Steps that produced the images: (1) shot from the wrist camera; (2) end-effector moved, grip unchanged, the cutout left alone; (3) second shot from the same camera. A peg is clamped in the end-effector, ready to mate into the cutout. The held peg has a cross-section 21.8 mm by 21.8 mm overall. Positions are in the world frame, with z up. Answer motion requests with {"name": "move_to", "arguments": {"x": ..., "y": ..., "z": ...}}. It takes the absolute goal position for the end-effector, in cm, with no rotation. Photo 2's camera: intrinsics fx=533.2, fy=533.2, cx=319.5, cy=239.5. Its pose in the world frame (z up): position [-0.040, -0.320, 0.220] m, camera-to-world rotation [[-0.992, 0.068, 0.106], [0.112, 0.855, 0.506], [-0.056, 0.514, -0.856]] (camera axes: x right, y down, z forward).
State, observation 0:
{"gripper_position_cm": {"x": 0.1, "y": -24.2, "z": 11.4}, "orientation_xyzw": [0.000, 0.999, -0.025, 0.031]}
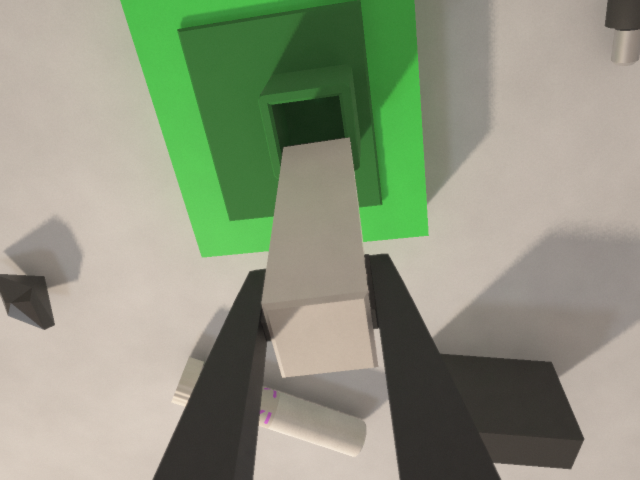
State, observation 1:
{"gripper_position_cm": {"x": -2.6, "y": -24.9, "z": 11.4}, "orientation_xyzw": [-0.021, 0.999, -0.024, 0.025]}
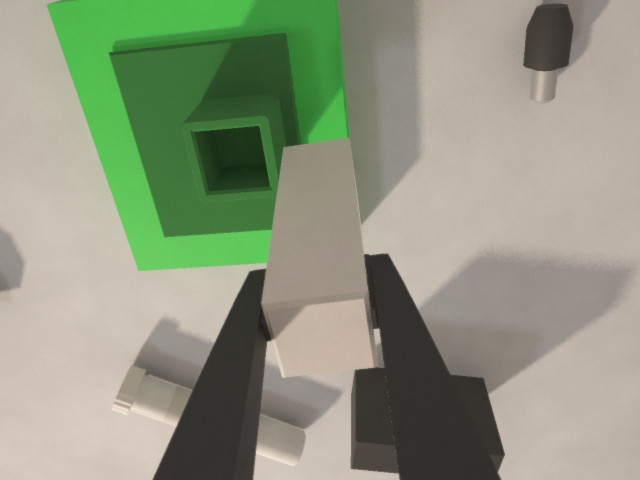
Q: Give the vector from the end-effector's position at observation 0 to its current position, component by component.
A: {"x": -2.7, "y": -0.7, "z": 0.0}
